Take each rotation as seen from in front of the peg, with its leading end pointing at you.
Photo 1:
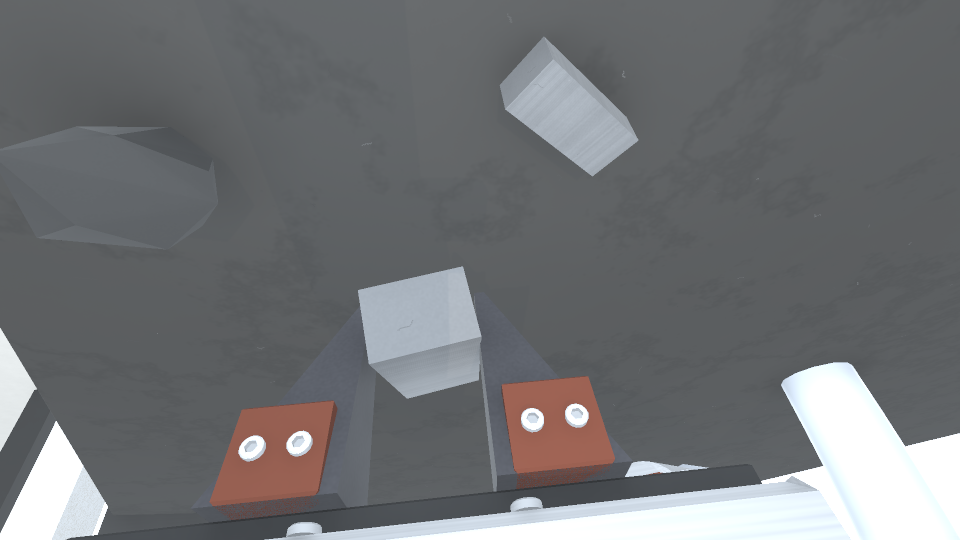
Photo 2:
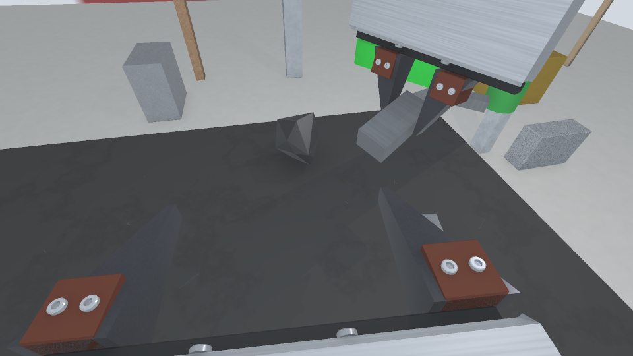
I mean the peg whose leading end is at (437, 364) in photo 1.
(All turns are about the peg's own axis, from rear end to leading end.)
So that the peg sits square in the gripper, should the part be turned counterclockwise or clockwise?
Counterclockwise
